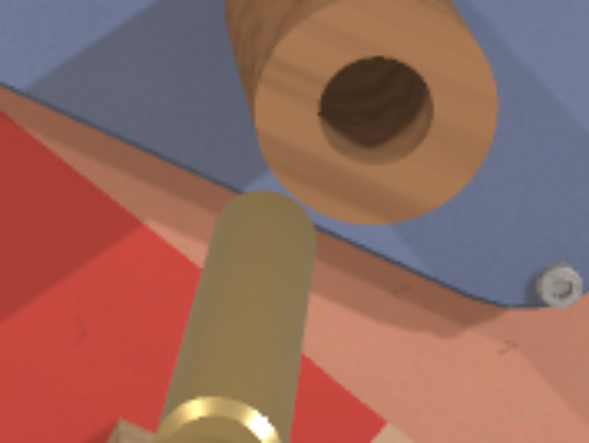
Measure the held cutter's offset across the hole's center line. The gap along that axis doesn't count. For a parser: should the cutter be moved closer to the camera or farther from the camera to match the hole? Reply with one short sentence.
It should be moved closer to the camera.
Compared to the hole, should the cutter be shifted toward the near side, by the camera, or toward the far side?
Toward the near side, 6 mm.
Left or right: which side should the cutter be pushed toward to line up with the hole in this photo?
right
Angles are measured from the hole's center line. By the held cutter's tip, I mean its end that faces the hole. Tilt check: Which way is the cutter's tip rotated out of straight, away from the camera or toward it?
The tip is rotated 8° away from the camera.
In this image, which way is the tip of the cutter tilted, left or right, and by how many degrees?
Right, 8 degrees
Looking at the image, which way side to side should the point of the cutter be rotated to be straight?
Left
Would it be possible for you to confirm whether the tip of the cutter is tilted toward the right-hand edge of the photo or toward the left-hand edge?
It is tilted toward the right-hand edge.
